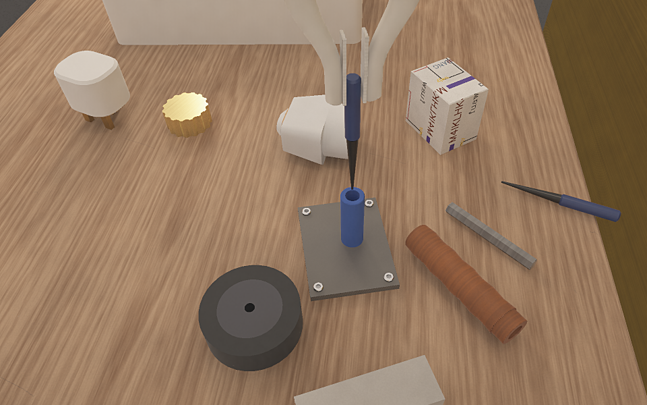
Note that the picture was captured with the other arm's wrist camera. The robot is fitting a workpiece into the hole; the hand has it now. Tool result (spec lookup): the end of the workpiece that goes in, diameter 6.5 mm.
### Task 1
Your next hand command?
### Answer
It's lined up and straight, so push it straight in.
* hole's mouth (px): (352, 195)
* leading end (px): (352, 188)
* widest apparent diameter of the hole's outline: 15 px
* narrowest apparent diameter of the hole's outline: 11 px
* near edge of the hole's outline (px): (352, 201)
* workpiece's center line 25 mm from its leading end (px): (352, 157)
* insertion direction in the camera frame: [0.04, 0.66, 0.75]
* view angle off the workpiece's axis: 42°
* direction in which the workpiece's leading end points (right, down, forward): [0.04, 0.65, 0.76]
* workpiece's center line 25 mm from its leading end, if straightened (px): (352, 157)
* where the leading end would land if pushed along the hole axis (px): (352, 195)
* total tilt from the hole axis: 0°
